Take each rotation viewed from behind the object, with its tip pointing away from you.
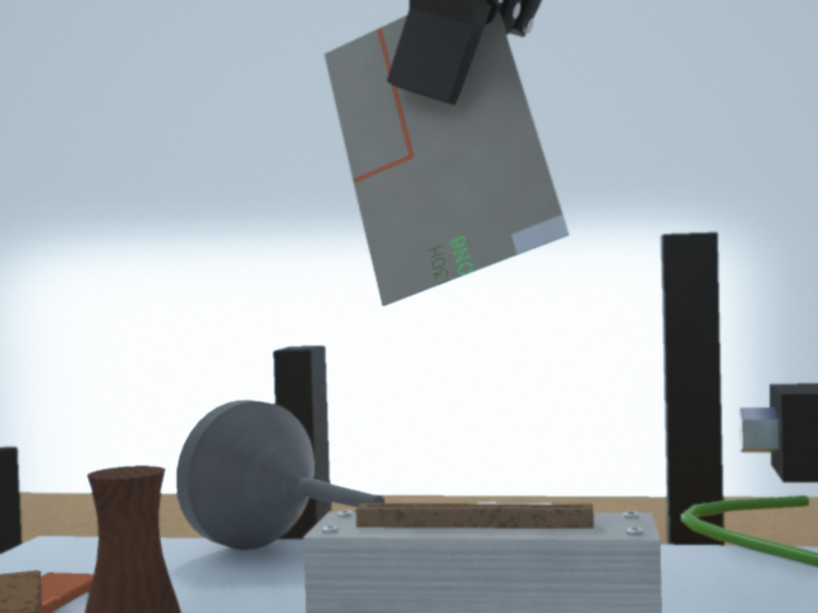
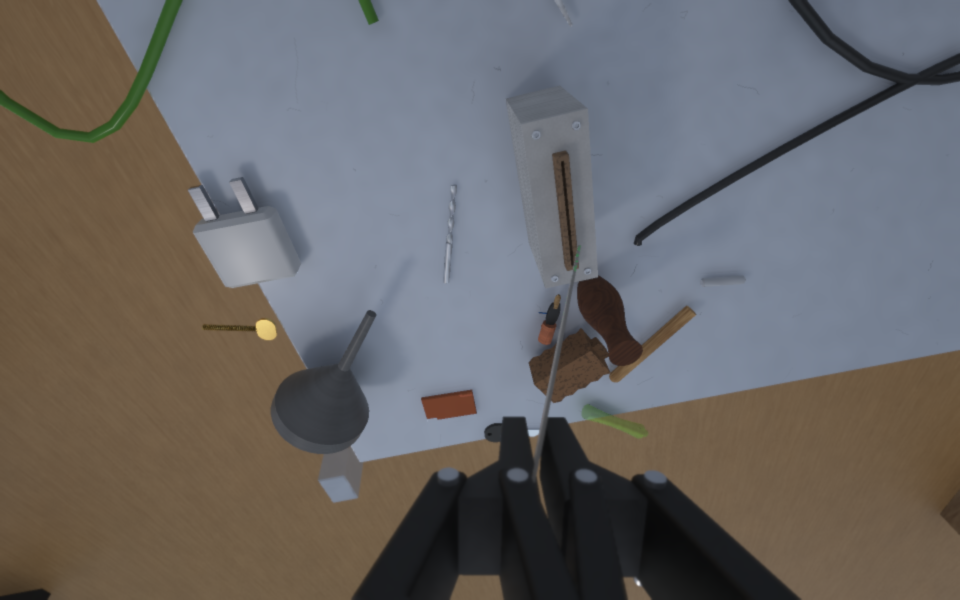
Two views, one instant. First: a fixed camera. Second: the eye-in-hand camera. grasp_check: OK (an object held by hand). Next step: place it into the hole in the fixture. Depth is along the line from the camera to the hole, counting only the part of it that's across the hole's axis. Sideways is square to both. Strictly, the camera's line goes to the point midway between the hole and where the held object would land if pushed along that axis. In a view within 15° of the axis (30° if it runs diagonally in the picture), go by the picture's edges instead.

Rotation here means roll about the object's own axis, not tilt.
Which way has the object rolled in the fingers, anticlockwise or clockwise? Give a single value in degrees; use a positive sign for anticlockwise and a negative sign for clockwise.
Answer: +2
